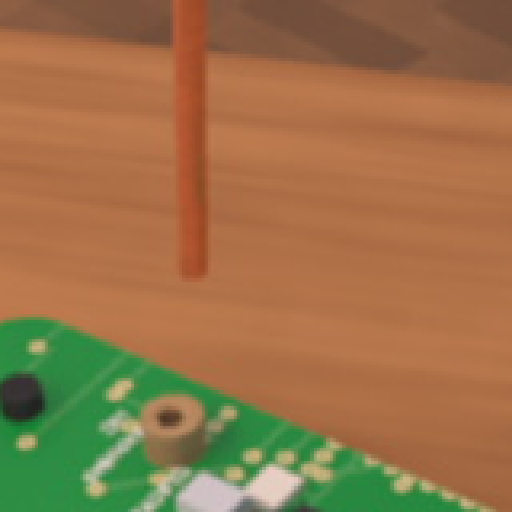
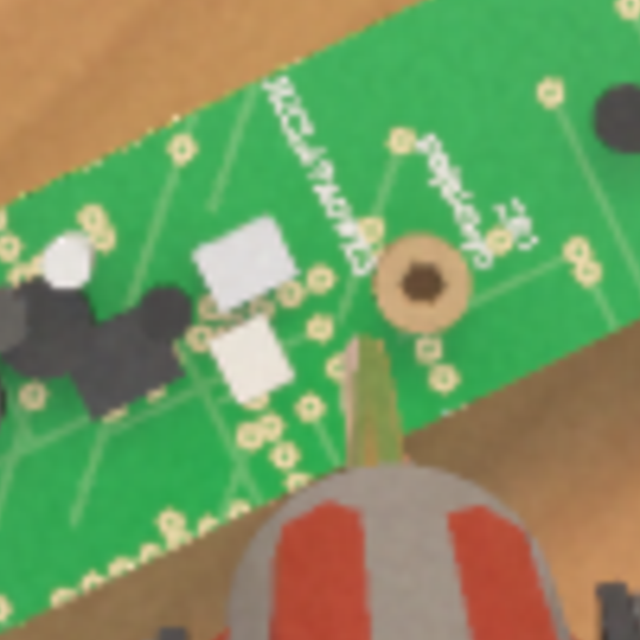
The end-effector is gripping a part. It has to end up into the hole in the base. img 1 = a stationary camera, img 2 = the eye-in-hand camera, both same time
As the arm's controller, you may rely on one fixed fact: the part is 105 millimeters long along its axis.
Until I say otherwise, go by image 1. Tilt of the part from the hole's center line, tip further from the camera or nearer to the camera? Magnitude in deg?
0°

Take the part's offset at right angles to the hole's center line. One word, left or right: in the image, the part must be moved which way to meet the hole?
left

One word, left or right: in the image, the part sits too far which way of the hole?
right

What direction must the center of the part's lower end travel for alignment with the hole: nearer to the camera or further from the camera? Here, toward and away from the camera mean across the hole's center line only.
Further

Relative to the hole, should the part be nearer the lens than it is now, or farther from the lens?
Farther

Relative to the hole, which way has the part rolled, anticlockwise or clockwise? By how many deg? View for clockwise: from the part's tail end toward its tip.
Can't tell exactly from this view: probably between 13° clockwise and 22° anticlockwise. A closer look or another angle would help.
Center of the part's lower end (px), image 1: (192, 273)
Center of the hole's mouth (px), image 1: (171, 415)
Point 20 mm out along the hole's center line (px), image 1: (150, 273)
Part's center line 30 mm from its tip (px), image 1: (189, 20)
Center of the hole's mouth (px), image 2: (422, 285)
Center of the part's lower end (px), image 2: (365, 357)
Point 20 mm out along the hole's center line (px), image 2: (443, 311)
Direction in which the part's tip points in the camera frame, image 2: [-0.05, -0.18, 0.98]
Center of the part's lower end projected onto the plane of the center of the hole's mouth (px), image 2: (351, 322)
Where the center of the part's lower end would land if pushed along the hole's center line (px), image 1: (214, 433)

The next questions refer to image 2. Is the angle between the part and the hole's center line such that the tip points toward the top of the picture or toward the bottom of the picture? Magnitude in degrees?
Up, 5°

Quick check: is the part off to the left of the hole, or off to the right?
It's off to the left.

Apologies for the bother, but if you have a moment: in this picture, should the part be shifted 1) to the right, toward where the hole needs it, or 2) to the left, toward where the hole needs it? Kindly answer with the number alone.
1
